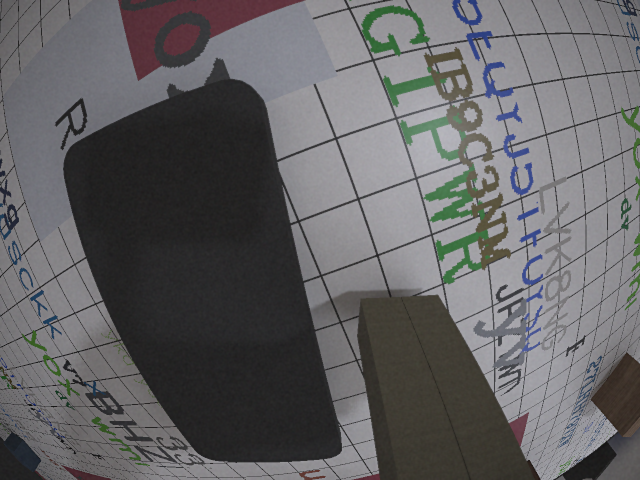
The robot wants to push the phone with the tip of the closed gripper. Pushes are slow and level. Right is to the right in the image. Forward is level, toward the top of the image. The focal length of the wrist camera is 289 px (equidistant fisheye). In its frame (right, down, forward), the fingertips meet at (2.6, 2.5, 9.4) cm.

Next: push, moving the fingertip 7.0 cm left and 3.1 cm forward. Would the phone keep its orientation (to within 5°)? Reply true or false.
false
